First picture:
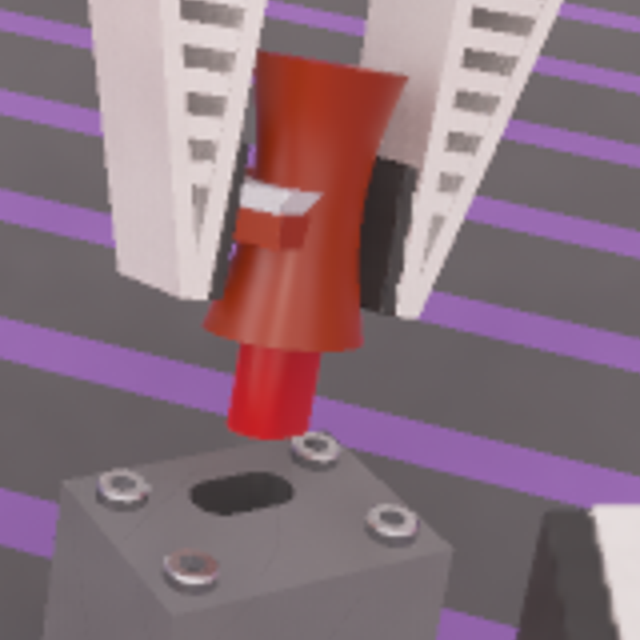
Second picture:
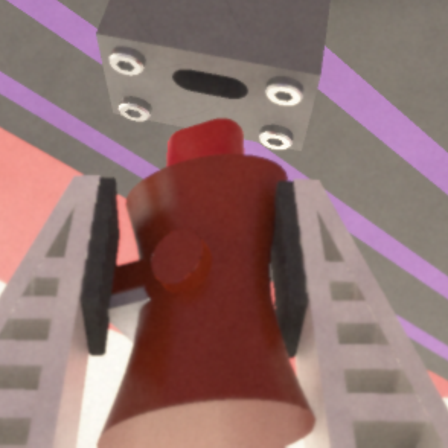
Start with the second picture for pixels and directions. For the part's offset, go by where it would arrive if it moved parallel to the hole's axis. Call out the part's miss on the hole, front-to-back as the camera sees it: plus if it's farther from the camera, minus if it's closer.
+1 mm
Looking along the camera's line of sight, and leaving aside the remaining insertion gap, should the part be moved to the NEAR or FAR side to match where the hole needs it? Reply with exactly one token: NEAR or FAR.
NEAR
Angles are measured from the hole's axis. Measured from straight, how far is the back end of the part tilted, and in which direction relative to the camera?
16.0°, toward the camera
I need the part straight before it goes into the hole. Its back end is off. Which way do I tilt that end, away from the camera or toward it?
Away from the camera.
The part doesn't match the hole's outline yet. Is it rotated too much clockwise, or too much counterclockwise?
It's rotated too much counterclockwise.
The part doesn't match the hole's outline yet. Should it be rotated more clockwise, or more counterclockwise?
It should be rotated more clockwise.
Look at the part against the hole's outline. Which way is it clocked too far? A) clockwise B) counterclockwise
B
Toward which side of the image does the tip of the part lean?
Left
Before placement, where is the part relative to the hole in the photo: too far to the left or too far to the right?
It's too far to the right.
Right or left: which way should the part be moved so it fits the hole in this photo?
left
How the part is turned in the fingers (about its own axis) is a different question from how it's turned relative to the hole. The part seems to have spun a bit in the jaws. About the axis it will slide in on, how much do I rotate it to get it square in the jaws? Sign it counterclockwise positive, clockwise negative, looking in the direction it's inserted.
-26.4°
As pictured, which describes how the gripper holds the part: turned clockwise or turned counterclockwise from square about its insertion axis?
It's held turned counterclockwise from square.
